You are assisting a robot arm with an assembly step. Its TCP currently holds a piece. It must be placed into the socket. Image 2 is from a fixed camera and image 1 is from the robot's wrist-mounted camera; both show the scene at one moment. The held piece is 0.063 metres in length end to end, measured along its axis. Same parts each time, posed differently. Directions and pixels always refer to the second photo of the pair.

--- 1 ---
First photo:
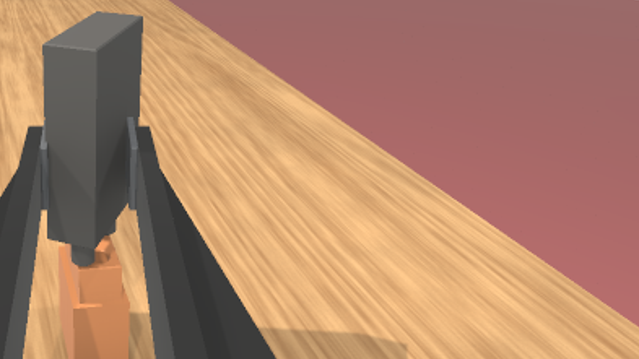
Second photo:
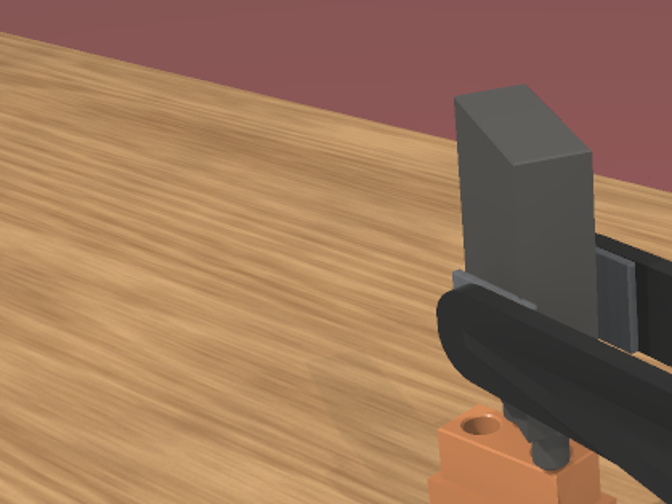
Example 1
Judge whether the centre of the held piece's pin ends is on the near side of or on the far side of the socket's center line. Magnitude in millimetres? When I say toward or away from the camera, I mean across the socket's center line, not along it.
Near side, 3.4 mm
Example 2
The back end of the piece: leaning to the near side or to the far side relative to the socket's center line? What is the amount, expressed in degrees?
Near side, 1°
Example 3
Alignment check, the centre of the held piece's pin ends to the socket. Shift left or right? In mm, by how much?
Left, 3.7 mm
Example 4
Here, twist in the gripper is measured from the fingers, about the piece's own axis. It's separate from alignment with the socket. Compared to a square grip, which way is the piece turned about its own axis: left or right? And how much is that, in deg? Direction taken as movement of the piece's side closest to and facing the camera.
Left, 22°
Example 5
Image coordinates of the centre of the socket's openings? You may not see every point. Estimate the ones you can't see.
(515, 437)
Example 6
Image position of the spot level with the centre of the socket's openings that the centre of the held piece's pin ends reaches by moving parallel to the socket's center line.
(536, 445)
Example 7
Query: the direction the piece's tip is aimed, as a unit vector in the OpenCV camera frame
[0.12, 0.90, 0.43]
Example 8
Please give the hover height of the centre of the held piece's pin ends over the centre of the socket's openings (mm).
1.5 mm

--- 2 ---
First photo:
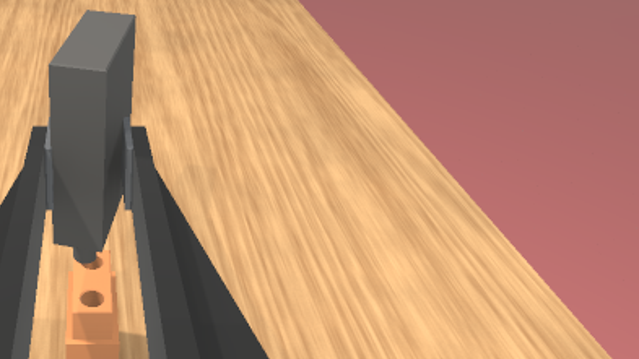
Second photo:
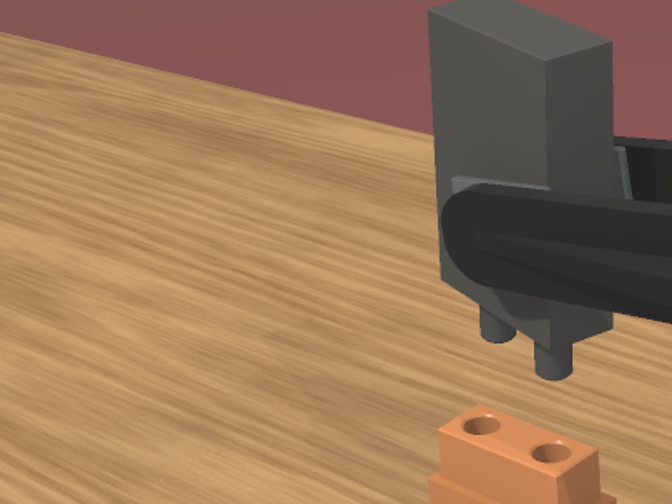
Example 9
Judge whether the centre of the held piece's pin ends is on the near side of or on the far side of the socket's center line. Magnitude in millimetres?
Near side, 2.7 mm
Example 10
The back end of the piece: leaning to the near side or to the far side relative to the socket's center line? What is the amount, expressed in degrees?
Near side, 1°
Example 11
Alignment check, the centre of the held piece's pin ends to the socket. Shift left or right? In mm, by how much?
Left, 2.9 mm
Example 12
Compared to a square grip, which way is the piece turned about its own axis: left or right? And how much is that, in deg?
Left, 14°
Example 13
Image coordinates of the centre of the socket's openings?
(515, 437)
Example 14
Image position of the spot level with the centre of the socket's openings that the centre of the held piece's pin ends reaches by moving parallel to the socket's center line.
(532, 444)
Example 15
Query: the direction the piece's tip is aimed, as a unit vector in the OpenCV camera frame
[0.10, 0.89, 0.44]
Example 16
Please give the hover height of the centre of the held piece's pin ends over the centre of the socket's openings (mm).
18.9 mm
